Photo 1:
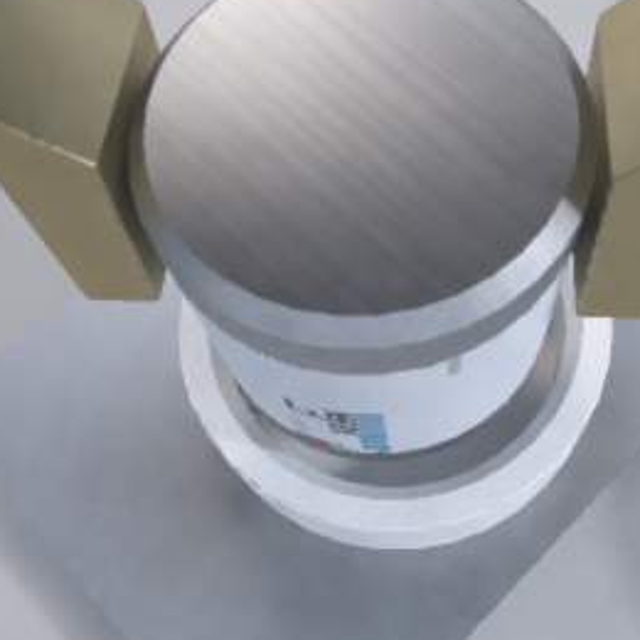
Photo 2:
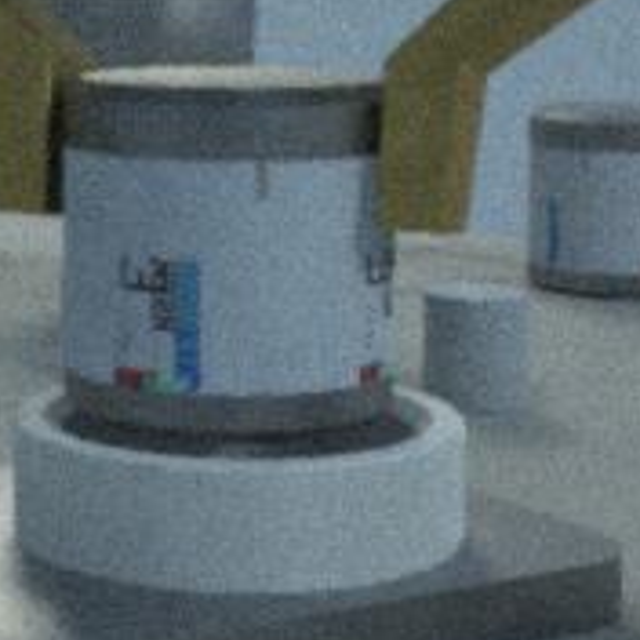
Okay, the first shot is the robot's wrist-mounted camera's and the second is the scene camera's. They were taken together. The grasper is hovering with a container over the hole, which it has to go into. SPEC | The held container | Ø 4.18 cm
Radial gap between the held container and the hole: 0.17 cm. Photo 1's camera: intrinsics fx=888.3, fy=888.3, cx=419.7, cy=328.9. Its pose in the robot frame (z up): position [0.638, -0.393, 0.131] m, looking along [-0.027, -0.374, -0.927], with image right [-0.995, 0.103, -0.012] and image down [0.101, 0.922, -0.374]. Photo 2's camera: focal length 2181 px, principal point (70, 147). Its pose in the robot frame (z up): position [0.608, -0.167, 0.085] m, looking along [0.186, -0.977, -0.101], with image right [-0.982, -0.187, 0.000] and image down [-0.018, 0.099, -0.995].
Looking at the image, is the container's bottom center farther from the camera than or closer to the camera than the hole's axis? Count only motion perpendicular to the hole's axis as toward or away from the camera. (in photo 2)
Farther

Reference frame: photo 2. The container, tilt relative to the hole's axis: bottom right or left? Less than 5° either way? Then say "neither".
neither

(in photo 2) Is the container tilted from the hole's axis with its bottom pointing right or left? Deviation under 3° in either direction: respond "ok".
ok

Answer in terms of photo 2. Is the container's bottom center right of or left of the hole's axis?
Left

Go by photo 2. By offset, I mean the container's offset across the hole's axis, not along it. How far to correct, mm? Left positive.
-1.3 mm
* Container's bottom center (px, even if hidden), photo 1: (384, 309)
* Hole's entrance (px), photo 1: (395, 312)
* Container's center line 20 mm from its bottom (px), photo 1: (375, 237)
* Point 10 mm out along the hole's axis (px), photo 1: (391, 280)
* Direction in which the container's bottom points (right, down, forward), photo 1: [0.01, 0.37, 0.93]
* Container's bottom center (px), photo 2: (226, 409)
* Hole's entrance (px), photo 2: (237, 412)
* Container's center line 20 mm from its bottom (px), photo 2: (228, 253)
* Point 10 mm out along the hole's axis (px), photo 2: (237, 334)
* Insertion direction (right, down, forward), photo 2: [0.00, 0.99, 0.10]
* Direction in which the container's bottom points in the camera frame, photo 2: [0.00, 0.99, 0.10]
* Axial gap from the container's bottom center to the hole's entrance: 0.2 mm
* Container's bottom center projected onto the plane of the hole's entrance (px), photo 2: (226, 411)
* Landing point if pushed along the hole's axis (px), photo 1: (384, 309)

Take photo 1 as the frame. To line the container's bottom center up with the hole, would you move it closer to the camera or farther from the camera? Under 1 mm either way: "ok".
ok

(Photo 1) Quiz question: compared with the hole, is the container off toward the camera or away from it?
Away from it
